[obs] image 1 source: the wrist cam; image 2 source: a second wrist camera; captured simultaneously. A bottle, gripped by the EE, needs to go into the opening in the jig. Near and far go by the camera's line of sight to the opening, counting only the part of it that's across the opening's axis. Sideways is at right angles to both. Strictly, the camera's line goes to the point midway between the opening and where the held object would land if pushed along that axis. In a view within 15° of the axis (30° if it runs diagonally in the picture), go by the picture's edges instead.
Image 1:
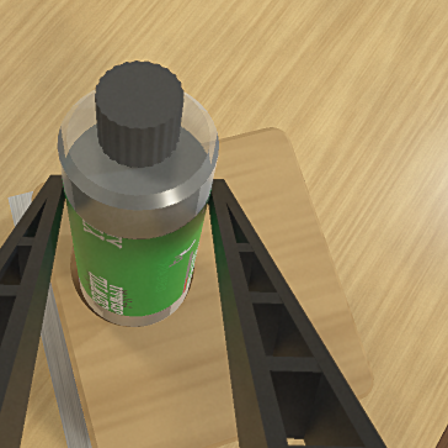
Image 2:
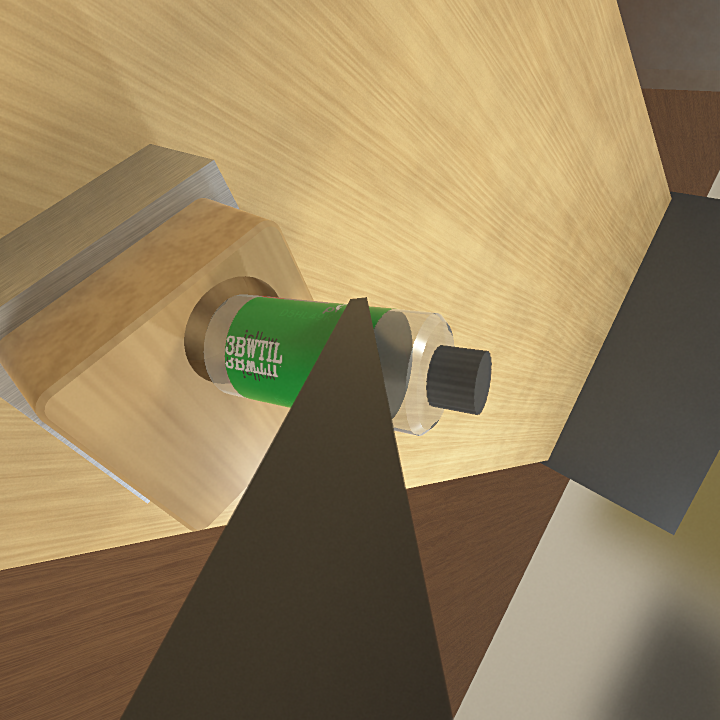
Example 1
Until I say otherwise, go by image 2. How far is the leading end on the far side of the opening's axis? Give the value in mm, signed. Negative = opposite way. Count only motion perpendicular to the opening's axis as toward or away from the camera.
-2.8
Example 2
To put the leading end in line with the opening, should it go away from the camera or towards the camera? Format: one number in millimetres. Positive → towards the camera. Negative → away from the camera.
-2.8
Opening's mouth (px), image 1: [132, 262]
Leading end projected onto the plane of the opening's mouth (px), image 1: [132, 277]
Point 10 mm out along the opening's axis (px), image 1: [136, 258]
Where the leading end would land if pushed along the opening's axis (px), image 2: [226, 337]
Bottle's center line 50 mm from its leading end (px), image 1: [137, 183]
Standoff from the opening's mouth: 6.4 mm
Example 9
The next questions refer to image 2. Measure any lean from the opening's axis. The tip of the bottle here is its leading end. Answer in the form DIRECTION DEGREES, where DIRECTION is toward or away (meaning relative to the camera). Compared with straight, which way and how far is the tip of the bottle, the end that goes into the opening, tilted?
toward 6
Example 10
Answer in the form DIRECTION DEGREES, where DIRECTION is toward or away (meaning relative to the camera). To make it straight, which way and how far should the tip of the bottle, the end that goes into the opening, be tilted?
away 6
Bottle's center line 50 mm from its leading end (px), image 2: [375, 366]
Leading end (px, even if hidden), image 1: [134, 275]
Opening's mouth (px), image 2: [237, 331]
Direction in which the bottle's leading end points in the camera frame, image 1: [-0.01, 0.54, 0.84]
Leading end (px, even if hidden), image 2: [237, 344]
